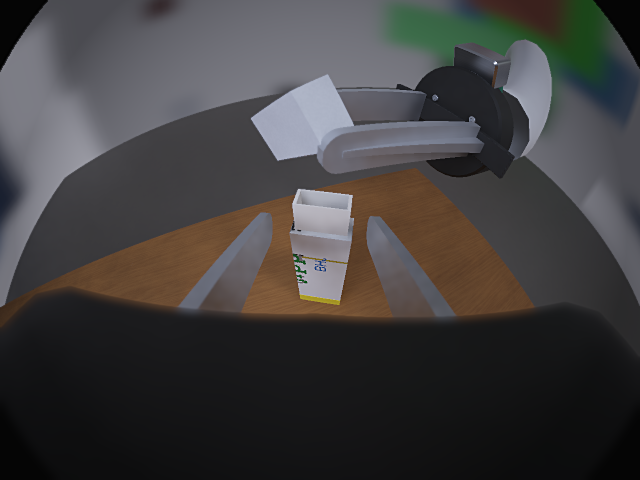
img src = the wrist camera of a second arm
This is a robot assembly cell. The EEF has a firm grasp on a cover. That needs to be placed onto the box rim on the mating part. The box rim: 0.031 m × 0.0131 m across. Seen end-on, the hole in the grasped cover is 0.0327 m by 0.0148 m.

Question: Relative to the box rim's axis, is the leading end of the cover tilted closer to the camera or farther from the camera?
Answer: Closer

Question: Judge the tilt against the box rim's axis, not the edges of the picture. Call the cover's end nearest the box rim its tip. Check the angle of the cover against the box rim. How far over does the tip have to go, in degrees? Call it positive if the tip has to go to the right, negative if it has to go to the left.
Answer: -27.5°

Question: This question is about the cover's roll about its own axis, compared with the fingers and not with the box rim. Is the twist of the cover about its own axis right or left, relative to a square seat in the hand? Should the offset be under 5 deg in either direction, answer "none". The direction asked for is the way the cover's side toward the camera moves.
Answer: Right

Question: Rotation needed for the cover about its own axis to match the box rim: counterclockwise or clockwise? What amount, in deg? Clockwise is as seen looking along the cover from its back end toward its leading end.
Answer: Counterclockwise, 34.0 deg

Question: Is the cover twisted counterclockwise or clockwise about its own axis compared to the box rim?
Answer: Clockwise

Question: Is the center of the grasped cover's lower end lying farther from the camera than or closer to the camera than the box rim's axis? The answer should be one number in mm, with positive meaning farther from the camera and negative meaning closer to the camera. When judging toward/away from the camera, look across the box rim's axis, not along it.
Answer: 0

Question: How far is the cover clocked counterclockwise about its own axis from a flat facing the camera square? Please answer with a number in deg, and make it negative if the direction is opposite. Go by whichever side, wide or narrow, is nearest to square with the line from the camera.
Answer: +34.7

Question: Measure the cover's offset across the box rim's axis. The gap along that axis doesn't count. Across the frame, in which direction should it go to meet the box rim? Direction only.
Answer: right

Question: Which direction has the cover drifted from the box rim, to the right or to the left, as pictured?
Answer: It has drifted to the left.
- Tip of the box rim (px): (323, 199)
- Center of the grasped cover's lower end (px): (313, 145)
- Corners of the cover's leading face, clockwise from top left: (278, 160), (304, 141), (356, 129), (325, 153)
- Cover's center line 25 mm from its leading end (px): (285, 97)
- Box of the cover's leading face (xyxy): [278, 129, 356, 160]
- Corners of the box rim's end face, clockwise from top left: (298, 189), (352, 195), (350, 211), (292, 204)
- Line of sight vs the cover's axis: 77.7 deg
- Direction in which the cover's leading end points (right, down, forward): [0.46, 0.70, 0.54]
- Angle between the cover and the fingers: 111.9 deg
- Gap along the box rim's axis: 32 mm
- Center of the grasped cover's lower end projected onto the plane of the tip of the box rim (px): (314, 199)
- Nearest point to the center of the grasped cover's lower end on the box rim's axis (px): (324, 145)
